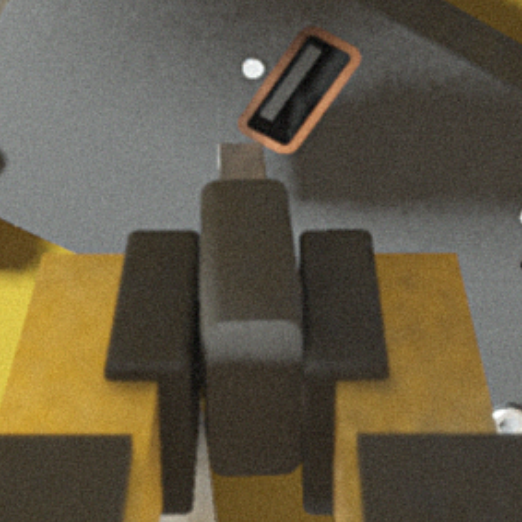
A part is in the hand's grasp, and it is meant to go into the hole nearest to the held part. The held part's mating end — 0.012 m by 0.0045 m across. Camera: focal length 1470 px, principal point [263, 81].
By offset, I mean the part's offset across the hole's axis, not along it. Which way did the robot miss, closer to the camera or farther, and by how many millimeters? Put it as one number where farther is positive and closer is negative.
+7.2 mm

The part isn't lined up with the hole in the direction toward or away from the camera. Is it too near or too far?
Too far

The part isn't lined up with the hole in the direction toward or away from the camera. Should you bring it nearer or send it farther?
Nearer

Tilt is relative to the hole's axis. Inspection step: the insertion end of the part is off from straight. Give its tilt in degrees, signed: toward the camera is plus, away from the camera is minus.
-9°

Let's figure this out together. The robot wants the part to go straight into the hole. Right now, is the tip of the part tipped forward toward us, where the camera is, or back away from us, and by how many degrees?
Back away from us, 9 degrees.

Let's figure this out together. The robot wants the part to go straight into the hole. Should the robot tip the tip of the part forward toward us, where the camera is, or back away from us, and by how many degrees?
Forward toward us, 9 degrees.

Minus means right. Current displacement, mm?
6.2 mm

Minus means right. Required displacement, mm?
-6.2 mm

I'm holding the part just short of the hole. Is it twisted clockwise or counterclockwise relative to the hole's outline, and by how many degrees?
Counterclockwise, 32 degrees.

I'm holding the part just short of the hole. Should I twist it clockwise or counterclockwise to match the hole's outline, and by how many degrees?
Clockwise, 32 degrees.

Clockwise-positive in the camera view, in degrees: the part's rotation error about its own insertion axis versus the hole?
-32°

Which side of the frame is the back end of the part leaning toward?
Right

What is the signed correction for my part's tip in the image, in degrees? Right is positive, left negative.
2°

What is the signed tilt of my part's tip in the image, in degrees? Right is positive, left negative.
-2°
